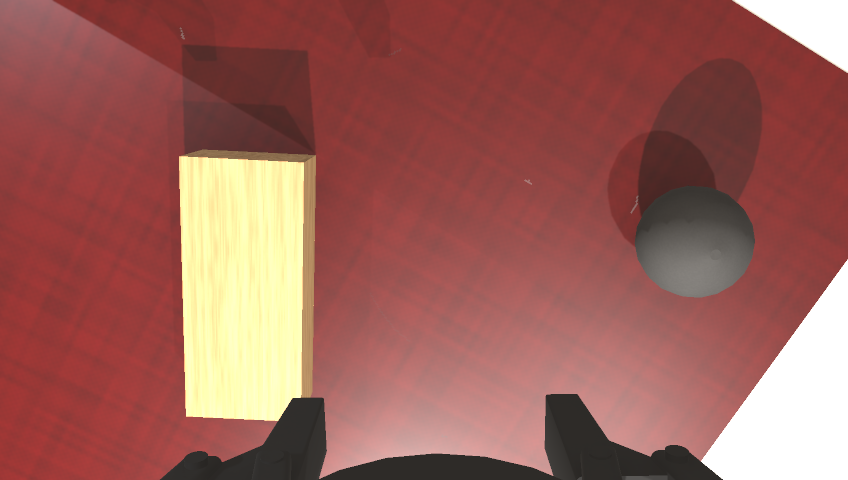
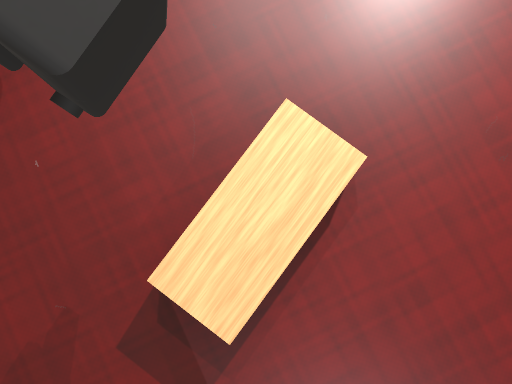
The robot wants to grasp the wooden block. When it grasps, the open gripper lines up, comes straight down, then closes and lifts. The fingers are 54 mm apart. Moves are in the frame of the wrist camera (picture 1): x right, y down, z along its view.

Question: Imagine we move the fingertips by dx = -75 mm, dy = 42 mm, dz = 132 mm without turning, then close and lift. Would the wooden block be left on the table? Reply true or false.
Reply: true

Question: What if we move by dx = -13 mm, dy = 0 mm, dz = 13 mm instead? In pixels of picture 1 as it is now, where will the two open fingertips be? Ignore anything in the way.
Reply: [283, 412] and [487, 409]

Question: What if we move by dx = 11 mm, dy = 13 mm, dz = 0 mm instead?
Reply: [369, 479] and [589, 477]

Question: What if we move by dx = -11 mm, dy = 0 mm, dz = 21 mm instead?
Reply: [294, 405] and [490, 402]

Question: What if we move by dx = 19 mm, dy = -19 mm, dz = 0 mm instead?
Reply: [402, 349] and [622, 346]
